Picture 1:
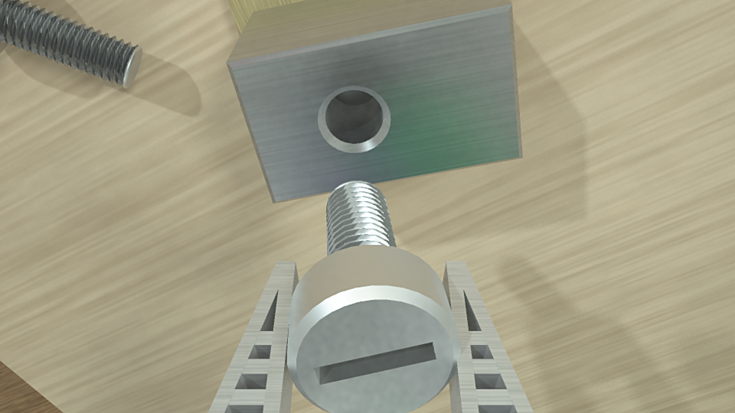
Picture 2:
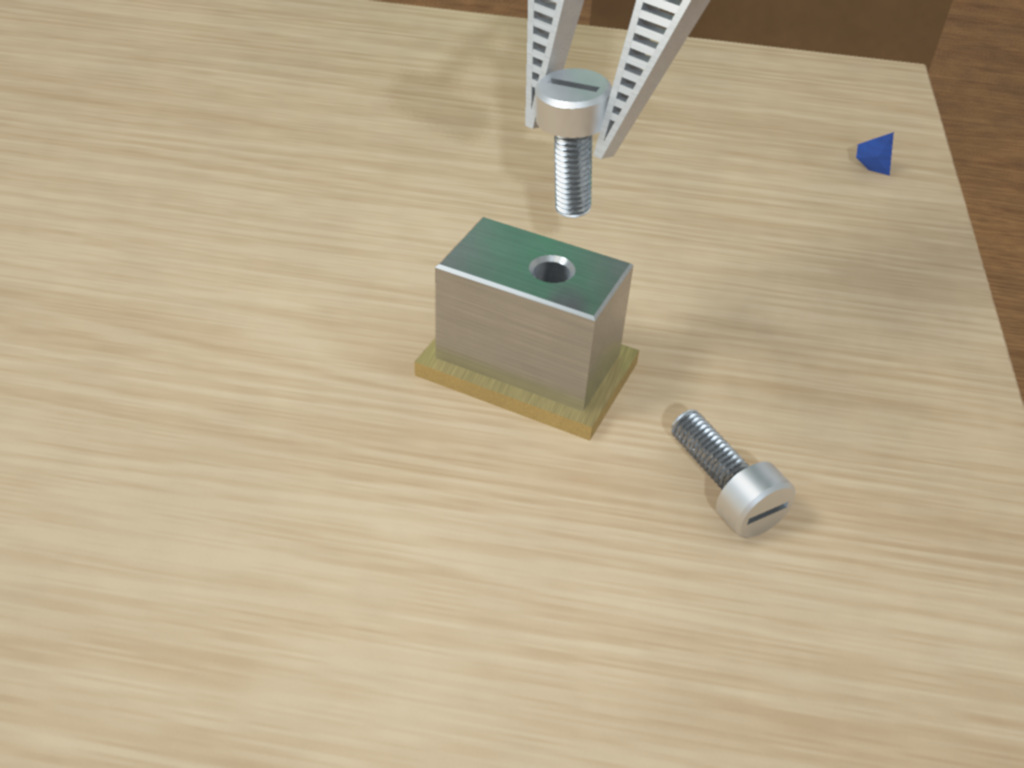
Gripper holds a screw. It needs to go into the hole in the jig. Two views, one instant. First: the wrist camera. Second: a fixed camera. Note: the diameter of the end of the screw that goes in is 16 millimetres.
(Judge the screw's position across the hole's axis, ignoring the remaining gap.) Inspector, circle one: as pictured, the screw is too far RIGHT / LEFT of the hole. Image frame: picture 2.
Right
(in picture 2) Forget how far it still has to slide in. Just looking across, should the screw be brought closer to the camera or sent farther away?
closer
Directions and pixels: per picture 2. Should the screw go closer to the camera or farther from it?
Closer
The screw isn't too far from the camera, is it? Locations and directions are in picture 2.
Yes, it is.
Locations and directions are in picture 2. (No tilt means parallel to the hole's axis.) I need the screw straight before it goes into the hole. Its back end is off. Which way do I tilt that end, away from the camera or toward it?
Away from the camera.
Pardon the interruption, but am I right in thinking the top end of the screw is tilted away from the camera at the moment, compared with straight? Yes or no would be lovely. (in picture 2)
No
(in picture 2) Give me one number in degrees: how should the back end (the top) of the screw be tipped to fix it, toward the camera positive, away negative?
-2°
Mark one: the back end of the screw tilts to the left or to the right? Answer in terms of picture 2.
left
